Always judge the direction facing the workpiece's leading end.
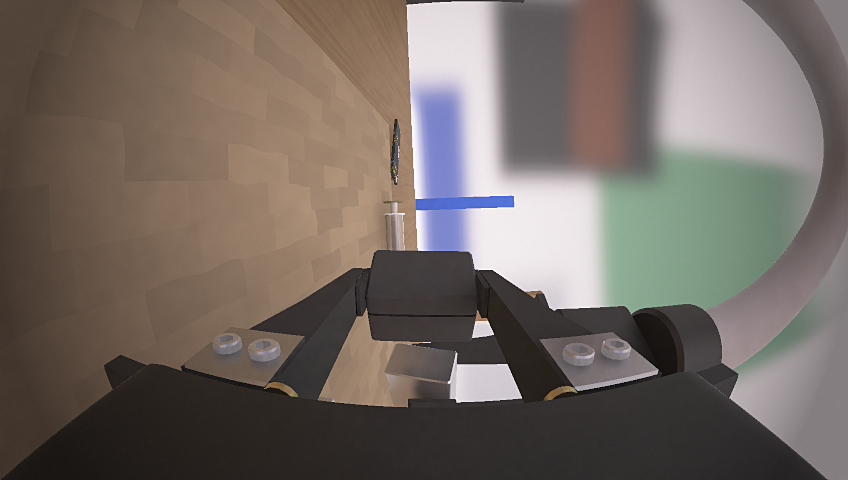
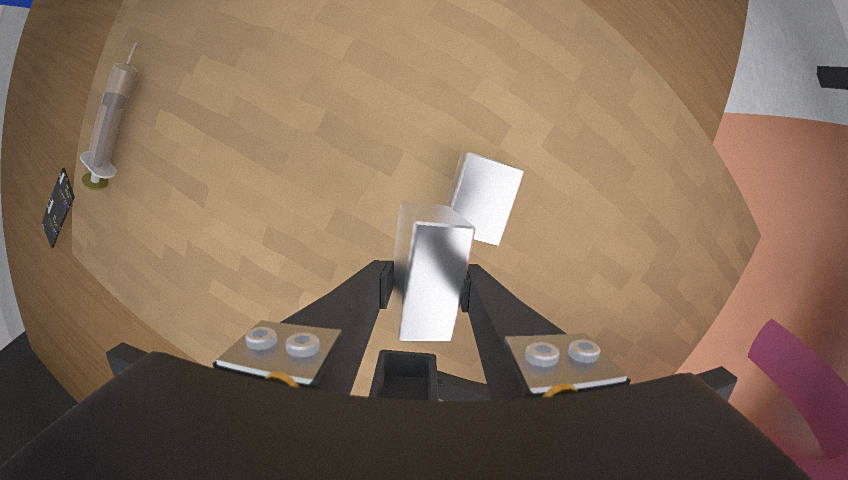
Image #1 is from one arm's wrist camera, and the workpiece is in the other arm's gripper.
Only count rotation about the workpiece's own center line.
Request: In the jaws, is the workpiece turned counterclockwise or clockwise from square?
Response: Clockwise
